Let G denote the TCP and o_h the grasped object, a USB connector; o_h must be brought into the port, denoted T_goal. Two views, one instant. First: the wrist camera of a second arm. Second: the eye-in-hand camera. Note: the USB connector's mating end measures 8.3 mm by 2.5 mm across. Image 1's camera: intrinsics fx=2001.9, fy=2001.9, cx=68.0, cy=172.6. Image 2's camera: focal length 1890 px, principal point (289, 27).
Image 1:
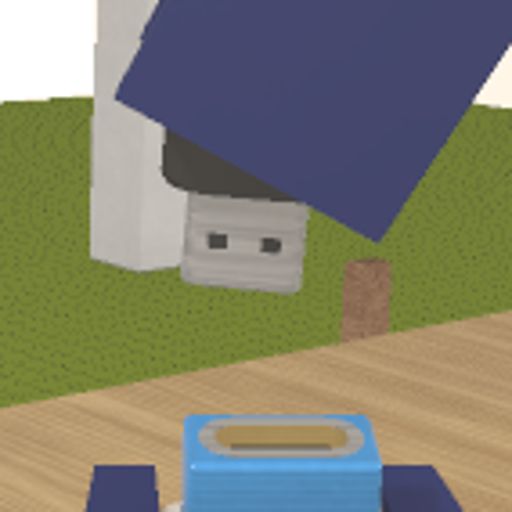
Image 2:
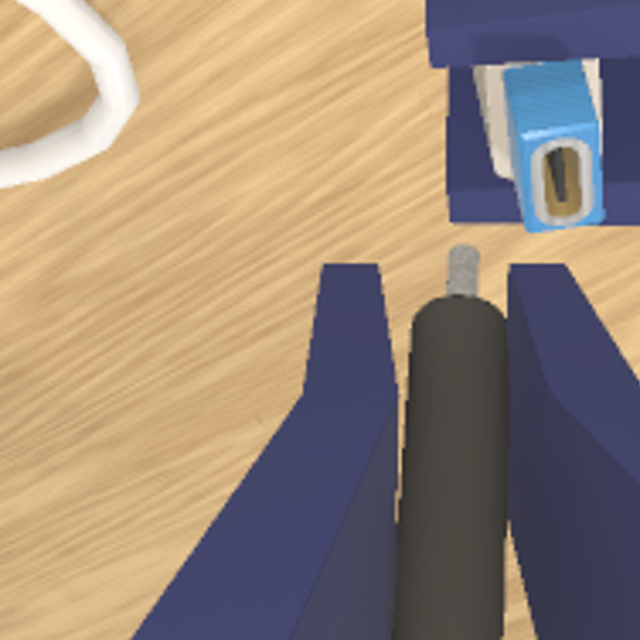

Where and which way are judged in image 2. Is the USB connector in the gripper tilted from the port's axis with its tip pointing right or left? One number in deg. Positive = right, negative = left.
10
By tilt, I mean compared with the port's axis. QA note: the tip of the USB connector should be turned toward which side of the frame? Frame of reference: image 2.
Left
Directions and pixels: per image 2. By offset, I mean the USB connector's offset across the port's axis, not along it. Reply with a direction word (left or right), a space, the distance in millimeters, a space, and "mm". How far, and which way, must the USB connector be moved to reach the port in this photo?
right 9.7 mm
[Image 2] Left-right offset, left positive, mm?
9.7 mm
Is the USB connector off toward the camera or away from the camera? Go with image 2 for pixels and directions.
away from the camera
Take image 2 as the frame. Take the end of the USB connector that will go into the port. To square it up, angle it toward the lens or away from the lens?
Toward the lens
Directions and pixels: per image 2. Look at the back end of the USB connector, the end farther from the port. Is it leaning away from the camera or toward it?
Toward it
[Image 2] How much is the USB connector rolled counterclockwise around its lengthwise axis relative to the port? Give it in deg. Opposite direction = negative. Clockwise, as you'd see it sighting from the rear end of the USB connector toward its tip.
-6
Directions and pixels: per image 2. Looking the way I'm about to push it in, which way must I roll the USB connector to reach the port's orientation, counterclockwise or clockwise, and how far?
Counterclockwise, 6°.
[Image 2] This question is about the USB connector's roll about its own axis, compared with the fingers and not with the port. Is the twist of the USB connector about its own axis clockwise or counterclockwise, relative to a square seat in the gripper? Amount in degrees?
2° counterclockwise
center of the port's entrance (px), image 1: (281, 437)
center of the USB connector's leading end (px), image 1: (240, 285)
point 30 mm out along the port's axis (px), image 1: (302, 3)
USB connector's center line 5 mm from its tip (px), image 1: (246, 215)
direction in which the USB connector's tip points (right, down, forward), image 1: [-0.07, 0.97, 0.23]
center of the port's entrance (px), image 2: (562, 182)
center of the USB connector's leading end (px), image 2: (463, 276)
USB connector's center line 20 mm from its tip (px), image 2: (454, 479)
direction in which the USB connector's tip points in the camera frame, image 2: [0.10, -0.65, 0.76]
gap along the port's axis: 6.4 mm
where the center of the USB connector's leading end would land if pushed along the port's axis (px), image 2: (451, 217)
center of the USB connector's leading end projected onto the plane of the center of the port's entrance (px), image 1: (236, 367)
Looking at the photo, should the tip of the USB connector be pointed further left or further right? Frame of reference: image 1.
It should be pointed further right.
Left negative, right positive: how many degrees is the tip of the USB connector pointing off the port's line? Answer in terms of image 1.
-3°
